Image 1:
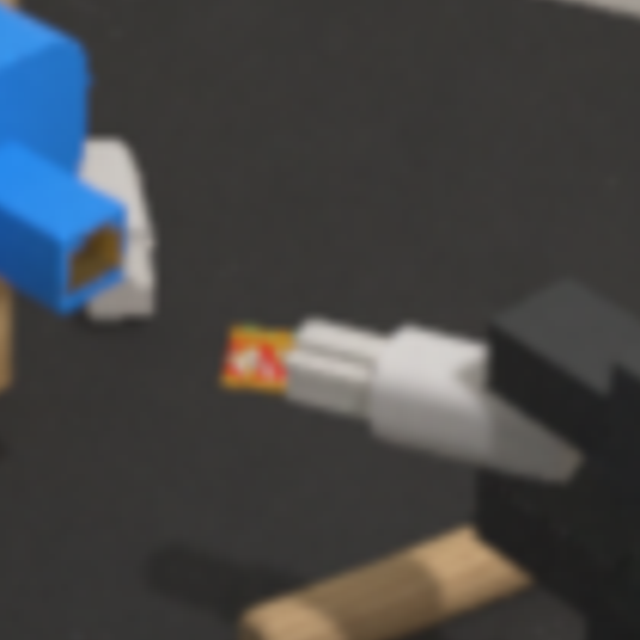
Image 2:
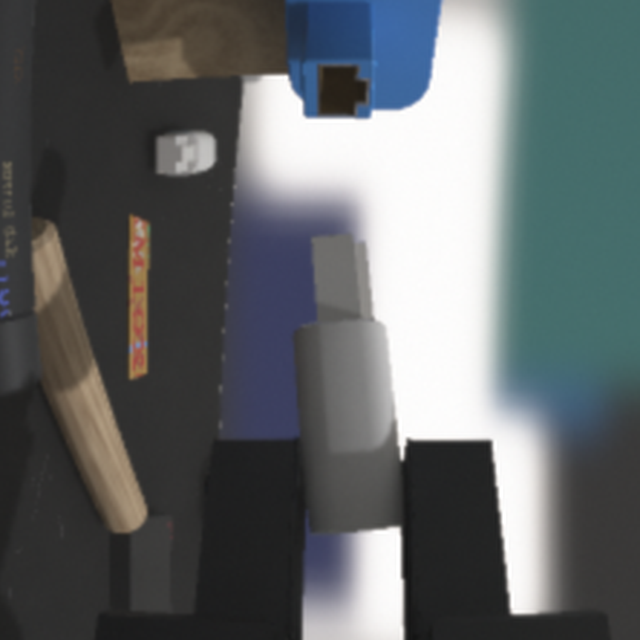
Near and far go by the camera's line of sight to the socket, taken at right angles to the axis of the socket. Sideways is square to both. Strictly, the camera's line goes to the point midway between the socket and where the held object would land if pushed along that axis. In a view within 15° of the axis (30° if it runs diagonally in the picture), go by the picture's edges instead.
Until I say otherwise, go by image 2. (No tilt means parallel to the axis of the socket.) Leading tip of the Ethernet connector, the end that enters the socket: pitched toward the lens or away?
Toward the lens
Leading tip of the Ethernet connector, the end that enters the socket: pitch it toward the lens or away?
Away
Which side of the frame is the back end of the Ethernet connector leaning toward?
Right
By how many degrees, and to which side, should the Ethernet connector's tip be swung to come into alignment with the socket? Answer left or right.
5.8 degrees, right
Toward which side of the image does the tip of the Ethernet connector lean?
Left
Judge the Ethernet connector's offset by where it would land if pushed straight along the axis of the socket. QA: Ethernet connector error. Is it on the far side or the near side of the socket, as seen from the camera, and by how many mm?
Far side, 3.8 mm
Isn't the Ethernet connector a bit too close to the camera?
No
